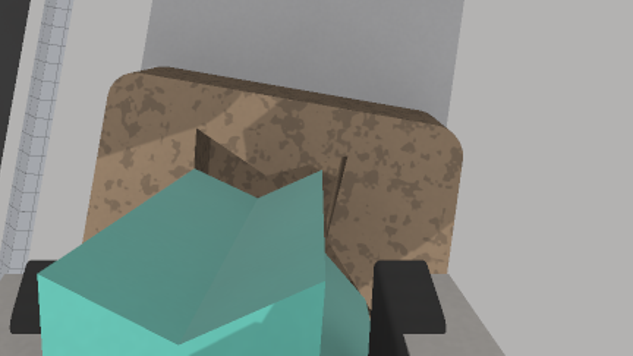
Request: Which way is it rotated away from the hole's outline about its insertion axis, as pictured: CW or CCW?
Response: CCW
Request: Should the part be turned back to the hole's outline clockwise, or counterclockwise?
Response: clockwise
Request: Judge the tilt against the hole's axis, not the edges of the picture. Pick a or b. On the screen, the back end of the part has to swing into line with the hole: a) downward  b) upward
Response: a
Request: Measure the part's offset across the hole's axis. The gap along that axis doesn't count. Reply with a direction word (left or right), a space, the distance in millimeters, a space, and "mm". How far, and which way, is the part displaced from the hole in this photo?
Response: right 1.1 mm
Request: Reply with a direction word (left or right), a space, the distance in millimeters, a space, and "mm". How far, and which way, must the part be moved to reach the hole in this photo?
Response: left 1.1 mm
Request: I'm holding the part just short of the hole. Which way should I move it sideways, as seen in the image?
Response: Left.
